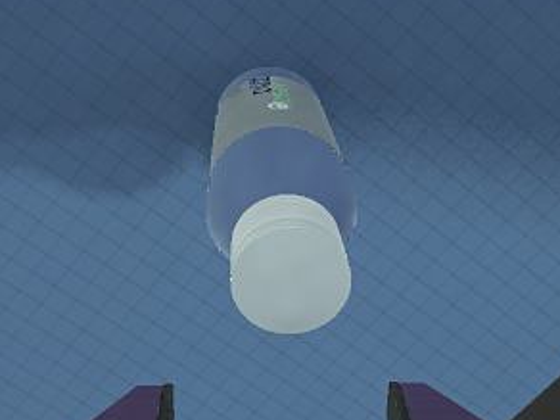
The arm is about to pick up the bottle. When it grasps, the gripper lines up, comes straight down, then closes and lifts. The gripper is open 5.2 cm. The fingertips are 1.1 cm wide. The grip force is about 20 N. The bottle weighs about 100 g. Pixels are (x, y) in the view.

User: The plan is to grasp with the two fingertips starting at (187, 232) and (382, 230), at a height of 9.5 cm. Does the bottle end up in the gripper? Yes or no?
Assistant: Yes
